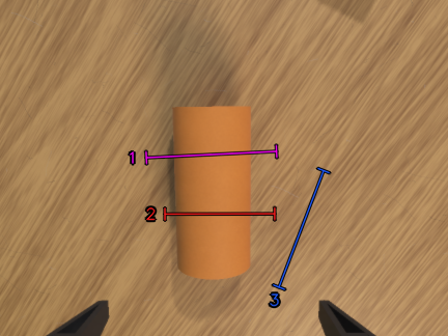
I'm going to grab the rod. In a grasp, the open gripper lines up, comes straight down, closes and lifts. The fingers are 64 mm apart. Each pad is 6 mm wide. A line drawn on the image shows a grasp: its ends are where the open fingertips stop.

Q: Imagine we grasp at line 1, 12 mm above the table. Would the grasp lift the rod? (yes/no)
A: yes
